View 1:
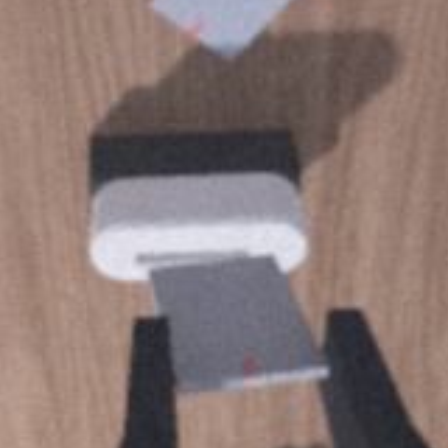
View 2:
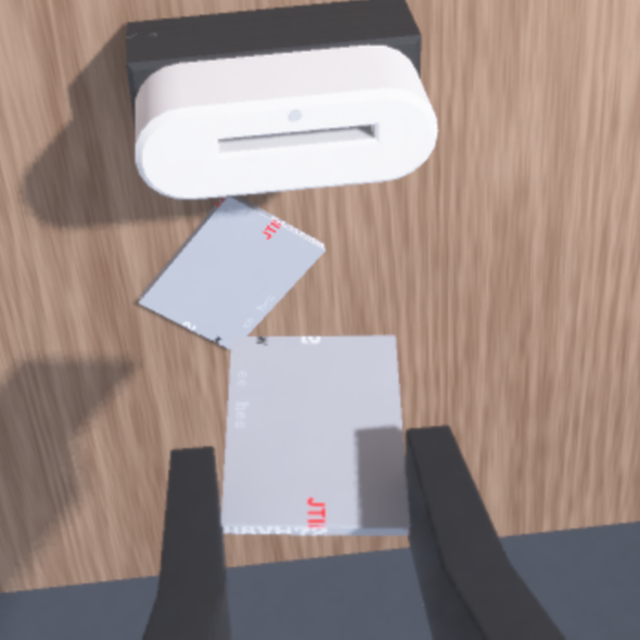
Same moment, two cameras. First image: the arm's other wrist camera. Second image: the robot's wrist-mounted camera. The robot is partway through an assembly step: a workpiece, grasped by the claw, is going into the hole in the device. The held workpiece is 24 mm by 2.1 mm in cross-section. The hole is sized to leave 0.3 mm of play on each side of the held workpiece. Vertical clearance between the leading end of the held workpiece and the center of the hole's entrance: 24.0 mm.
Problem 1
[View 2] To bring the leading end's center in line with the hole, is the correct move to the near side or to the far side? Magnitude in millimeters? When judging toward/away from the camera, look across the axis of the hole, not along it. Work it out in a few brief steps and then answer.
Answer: View 2: leading end at (312, 339), hole at (296, 140)
View 1: leading end at (210, 265), hole at (193, 257)
Let g be the gap along the axis, d the offset away from view 2's camera, and s the offset to the right in view 2
s ≈ -3.6 mm
In view 2 it looks 29.4 mm out along the axis: 0.53 g + 0.85 d + 0.02 s = 29.4
In view 1 it looks 1.7 mm out along the axis: 0.68 g - 0.74 d + 0.03 s = 1.7
Solving: g = 24.1 mm, d = 19.7 mm
Answer: Near side, 19.7 mm

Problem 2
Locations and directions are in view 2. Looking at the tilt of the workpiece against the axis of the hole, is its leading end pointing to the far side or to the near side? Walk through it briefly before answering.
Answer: If it were straight, the workpiece would be seen about 42° from end-on
It's seen about 50° from end-on
Its rear end leans 50 - 42 = 8° to the far side, so its leading end points to the near side
Answer: Near side

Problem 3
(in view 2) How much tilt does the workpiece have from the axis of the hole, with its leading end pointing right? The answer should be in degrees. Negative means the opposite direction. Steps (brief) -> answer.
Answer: Leading end at (312, 339)
30 mm back along its center line: (314, 517)
If it were straight, that would be at (342, 495)
The difference has a component of 32.3 px left
At about 7.82 px/mm, that's 32.3 / 7.82 = 4.1 mm
Its rear end leans asin(4.1 / 30) = 8° that way, so its leading end points right
Answer: 8
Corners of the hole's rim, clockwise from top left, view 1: (137, 255), (249, 250), (249, 259), (137, 264)
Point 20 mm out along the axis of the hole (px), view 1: (201, 325)
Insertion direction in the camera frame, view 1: [-0.03, -0.56, 0.83]
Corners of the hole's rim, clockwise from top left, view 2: (217, 140), (375, 126), (375, 140), (219, 155)
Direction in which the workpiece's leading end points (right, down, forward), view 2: [0.07, -0.68, 0.73]
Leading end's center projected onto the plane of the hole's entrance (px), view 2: (294, 244)
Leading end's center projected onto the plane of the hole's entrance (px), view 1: (199, 185)

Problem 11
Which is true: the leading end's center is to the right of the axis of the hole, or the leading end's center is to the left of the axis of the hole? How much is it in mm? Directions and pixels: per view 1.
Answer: Right, 3.2 mm

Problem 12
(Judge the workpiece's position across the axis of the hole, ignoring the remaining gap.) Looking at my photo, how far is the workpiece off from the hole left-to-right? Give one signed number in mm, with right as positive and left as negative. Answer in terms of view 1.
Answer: +3.2 mm
